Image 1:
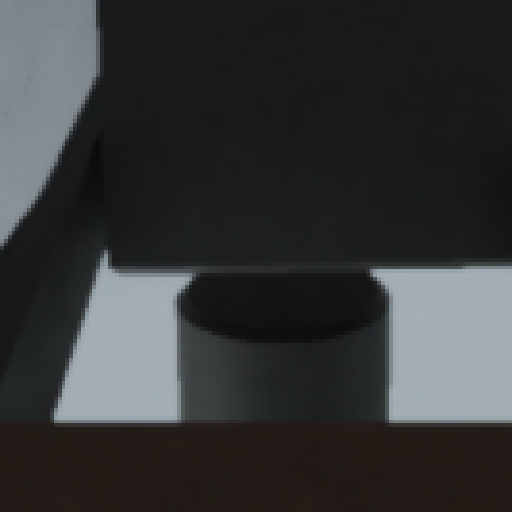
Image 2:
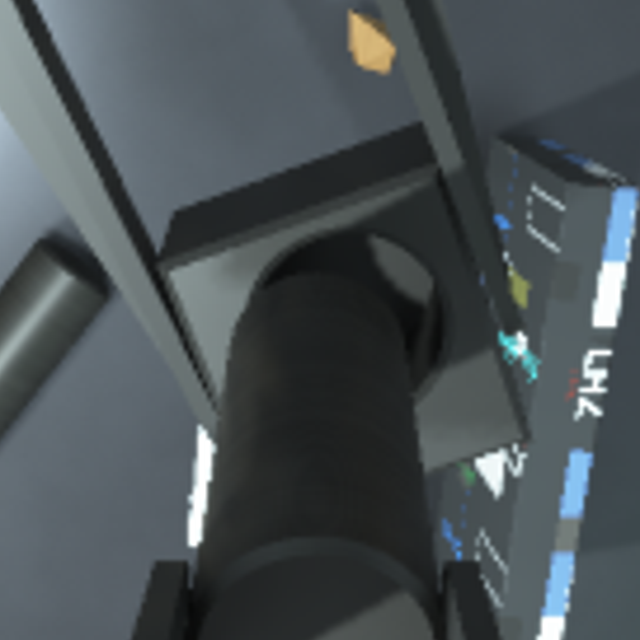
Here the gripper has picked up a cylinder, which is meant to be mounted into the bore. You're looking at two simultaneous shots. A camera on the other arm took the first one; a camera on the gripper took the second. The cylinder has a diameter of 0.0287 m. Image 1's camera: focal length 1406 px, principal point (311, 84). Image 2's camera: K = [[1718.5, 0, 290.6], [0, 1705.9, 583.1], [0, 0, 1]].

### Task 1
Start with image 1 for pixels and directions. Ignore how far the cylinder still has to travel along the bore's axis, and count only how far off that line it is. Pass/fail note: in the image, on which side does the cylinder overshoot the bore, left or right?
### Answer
Left

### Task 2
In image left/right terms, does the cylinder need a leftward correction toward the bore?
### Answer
No

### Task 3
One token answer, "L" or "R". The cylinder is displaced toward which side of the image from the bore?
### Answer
L
